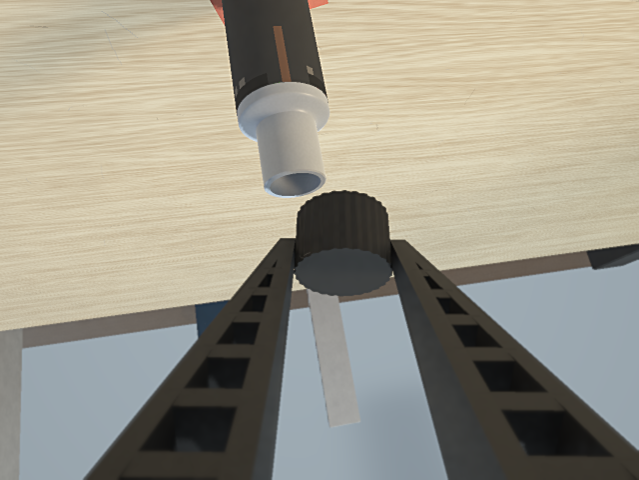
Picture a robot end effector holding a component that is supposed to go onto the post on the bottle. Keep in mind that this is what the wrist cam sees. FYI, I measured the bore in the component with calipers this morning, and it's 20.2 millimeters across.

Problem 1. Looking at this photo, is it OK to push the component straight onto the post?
Not yet. Swing the component's back end 9 degrees right and 16 degrees away from the camera, pivoting on its leading end. Shift the component 0.0116 m left. Then slide it straight on.
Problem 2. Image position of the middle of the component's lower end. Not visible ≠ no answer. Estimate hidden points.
(342, 218)
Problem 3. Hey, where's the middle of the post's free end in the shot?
(295, 185)
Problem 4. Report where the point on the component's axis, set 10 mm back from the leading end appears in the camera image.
(342, 248)
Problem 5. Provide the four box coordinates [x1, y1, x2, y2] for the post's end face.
[264, 170, 326, 198]
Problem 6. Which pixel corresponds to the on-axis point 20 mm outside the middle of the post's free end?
(306, 249)
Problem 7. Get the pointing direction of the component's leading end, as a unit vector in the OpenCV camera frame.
[0.01, -0.84, 0.55]
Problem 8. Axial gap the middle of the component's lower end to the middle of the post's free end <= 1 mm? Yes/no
No
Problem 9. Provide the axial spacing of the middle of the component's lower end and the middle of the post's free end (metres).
0.0130
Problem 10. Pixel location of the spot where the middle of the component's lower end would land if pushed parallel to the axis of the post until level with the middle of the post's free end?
(334, 178)
